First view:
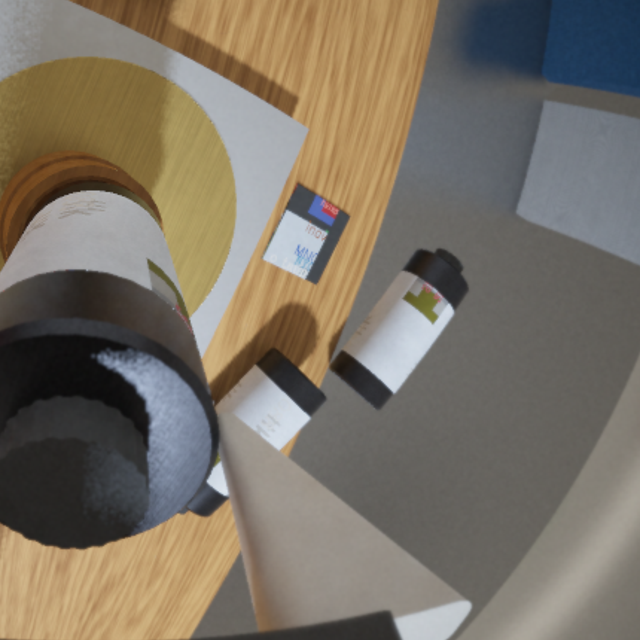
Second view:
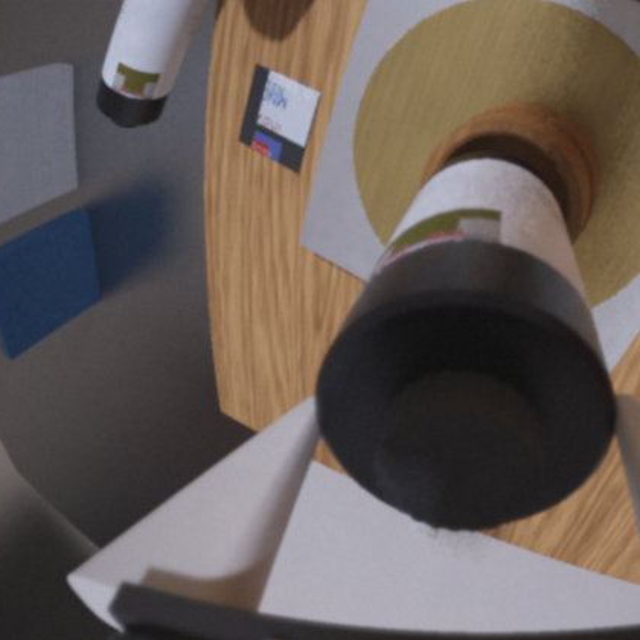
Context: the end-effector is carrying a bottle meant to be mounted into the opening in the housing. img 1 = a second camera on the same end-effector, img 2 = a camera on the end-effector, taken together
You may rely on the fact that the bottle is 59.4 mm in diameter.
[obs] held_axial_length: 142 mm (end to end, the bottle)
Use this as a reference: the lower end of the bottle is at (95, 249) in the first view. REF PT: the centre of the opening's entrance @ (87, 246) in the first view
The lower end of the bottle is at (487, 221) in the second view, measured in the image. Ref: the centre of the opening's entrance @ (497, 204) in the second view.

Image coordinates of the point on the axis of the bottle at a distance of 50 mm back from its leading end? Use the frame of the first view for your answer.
(89, 296)

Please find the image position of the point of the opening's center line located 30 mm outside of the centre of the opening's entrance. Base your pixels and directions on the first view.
(103, 266)

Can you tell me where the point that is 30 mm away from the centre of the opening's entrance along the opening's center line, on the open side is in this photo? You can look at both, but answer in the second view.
(476, 227)

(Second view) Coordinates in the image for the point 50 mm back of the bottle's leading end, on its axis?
(481, 269)

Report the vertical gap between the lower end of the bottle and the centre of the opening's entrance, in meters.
0.016 m

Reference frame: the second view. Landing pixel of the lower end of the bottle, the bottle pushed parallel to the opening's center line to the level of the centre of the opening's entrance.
(497, 210)

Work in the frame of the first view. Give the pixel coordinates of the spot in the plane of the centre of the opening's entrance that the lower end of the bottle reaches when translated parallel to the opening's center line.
(87, 240)

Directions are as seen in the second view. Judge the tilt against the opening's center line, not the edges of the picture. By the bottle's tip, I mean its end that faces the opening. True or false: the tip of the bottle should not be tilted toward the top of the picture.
False

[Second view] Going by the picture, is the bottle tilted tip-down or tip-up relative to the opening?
tip-down

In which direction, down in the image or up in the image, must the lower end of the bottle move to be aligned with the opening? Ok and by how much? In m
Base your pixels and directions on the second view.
Up, 0.003 m

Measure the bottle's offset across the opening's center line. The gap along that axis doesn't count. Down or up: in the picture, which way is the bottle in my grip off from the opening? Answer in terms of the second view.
down

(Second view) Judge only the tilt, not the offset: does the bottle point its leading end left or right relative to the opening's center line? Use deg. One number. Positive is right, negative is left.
-15

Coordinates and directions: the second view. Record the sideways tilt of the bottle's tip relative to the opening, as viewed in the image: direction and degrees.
Left, 15°
